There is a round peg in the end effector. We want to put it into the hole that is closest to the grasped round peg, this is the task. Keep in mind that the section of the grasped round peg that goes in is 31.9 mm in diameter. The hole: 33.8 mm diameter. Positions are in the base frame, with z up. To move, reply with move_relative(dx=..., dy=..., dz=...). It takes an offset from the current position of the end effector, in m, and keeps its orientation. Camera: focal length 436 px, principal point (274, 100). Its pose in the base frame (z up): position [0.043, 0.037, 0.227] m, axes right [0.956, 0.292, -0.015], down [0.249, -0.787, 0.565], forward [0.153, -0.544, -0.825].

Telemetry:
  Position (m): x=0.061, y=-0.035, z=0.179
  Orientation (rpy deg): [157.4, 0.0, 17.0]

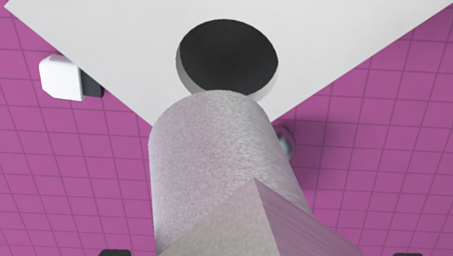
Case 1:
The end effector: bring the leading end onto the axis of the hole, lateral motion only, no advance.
move_relative(dx=0.000, dy=0.001, dz=0.000)
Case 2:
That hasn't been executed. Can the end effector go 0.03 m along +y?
move_relative(dx=0.000, dy=0.030, dz=0.000)
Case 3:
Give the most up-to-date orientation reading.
[157.4, 0.0, 17.0]
